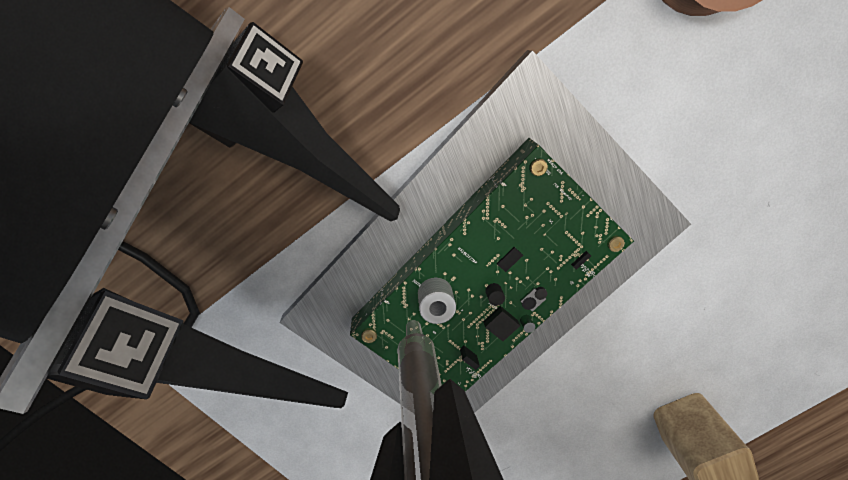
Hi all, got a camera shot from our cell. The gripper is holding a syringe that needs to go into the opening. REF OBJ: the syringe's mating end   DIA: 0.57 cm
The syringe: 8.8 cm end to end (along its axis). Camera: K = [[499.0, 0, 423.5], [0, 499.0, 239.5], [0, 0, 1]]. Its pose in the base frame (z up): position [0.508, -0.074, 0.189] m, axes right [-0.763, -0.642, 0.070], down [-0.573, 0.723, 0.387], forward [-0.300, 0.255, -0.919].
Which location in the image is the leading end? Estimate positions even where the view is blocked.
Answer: (413, 326)

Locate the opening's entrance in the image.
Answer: (437, 308)

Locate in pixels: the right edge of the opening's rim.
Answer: (446, 307)

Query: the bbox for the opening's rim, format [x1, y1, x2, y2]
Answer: [429, 301, 446, 316]

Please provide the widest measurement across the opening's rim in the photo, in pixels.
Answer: 17

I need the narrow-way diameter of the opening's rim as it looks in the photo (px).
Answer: 15

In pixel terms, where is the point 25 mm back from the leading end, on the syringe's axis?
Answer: (418, 372)

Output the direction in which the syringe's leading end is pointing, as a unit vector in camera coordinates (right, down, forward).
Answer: [-0.08, -0.31, 0.95]

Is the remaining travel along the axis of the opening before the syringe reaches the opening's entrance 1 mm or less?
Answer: no

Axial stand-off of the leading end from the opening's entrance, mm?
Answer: 25.0 mm

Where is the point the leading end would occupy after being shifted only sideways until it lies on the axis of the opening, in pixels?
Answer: (445, 348)

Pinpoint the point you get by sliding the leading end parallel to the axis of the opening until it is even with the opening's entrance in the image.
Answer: (409, 288)

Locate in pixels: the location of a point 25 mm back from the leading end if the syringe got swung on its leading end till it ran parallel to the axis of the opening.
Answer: (418, 378)

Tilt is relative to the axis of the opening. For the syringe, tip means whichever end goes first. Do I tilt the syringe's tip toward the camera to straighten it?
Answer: Yes.

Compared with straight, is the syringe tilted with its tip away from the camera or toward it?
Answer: It's tilted with its tip away from the camera.

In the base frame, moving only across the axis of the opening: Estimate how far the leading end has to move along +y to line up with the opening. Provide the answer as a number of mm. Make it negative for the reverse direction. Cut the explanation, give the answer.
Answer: 0.1

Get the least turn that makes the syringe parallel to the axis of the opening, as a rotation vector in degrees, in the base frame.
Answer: [-4, -2, 0]

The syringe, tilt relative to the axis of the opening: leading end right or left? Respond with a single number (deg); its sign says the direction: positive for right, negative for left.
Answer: -1

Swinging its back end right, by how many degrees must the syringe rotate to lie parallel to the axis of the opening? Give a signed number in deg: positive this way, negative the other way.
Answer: -1

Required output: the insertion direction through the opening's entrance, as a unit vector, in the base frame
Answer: [0.00, 0.00, -1.00]

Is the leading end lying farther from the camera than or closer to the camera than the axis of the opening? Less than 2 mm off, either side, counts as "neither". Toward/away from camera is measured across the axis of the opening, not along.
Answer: closer

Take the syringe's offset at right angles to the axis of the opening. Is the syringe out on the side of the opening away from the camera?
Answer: No
